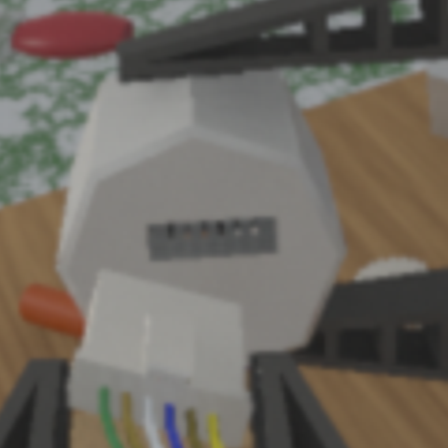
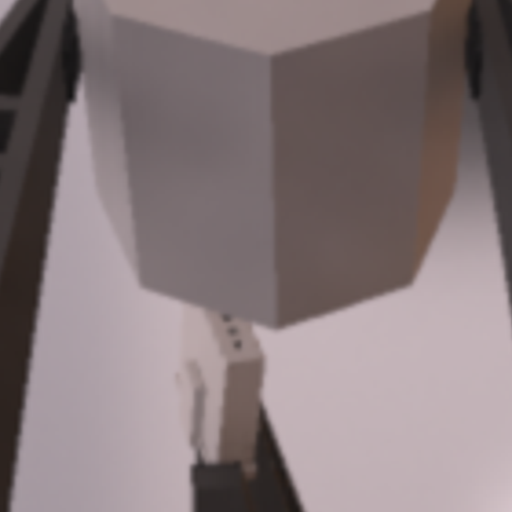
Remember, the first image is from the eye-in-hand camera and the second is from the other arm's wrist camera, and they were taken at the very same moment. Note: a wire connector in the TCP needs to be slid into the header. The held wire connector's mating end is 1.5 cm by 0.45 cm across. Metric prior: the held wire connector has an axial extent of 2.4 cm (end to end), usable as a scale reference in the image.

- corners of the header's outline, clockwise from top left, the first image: (146, 224), (277, 215), (278, 253), (149, 261)
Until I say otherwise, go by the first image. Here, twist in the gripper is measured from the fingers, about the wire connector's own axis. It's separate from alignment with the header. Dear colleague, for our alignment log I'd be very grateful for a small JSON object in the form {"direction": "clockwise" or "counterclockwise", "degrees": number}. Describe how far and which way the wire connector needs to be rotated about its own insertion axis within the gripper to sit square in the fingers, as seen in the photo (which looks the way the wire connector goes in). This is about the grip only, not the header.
{"direction": "counterclockwise", "degrees": 17}
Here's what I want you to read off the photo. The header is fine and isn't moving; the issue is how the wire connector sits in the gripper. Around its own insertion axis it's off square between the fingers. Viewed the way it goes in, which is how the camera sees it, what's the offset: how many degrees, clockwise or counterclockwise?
17 degrees clockwise
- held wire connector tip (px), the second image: (224, 310)
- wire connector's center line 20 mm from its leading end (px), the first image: (159, 386)
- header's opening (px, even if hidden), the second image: (242, 213)
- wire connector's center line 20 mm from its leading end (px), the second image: (215, 412)
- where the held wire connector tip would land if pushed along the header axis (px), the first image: (165, 221)
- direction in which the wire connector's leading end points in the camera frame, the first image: [0.03, -0.23, 0.97]
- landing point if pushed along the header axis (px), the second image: (216, 174)
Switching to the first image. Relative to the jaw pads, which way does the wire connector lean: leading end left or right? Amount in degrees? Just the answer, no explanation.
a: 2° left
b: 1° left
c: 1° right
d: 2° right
d
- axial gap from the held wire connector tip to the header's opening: 21.5 mm
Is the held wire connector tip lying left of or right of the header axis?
left
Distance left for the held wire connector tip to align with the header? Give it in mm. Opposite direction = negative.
-5.5
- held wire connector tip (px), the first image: (165, 305)
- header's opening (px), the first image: (212, 239)
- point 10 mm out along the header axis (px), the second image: (245, 279)
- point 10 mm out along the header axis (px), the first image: (215, 276)
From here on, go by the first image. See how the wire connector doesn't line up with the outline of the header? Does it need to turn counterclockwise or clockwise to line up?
counterclockwise
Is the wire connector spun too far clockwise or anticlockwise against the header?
clockwise
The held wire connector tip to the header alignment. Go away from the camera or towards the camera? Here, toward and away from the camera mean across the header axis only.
away
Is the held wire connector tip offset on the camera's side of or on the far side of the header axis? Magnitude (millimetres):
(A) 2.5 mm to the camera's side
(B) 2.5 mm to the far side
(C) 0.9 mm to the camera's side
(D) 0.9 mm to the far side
A
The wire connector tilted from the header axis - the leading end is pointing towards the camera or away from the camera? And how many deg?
away, 5°
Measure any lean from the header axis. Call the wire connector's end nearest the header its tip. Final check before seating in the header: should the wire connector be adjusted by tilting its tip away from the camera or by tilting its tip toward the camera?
It should be adjusted by tilting its tip 5° toward the camera.
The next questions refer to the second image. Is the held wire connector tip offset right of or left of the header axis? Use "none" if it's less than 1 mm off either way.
left
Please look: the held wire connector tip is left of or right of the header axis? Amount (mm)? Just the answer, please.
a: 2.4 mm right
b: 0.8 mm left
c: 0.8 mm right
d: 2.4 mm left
d
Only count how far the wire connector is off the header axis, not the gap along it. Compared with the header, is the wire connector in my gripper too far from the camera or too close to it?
It's too far from the camera.
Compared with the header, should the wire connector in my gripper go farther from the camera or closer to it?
It should go closer to the camera.
